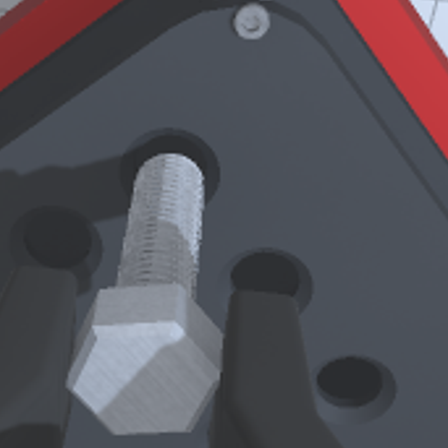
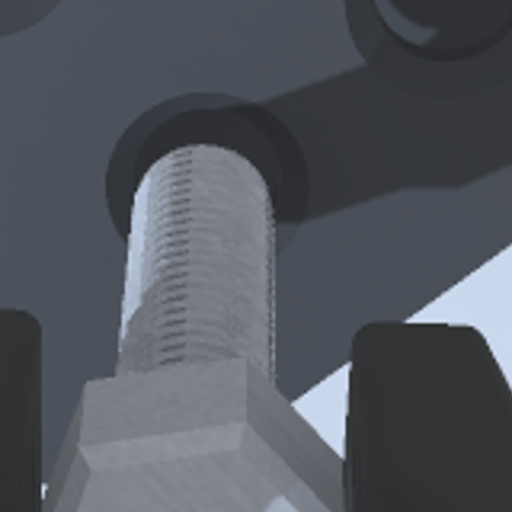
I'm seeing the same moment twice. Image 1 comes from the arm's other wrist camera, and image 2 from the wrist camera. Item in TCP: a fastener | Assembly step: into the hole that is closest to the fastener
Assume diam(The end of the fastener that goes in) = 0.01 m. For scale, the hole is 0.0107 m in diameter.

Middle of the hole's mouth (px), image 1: (169, 174)
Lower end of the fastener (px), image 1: (170, 182)
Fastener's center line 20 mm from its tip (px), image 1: (159, 256)
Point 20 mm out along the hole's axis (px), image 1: (158, 245)
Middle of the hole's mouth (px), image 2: (207, 189)
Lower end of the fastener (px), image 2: (202, 206)
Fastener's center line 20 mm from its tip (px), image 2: (197, 337)
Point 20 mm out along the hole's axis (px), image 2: (203, 315)
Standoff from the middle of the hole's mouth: 3 mm
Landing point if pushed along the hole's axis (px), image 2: (203, 190)
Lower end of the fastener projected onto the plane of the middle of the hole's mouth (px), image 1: (171, 173)
